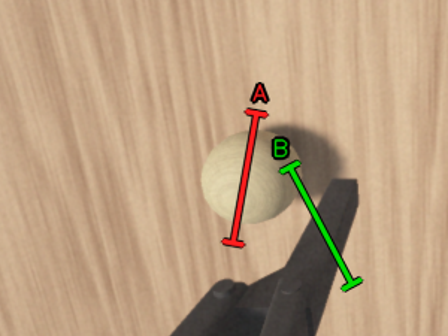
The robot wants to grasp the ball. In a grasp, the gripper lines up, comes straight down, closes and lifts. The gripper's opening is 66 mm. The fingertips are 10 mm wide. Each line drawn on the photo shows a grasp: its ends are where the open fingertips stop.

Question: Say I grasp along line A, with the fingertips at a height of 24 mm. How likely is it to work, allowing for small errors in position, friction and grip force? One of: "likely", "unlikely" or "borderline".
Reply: likely
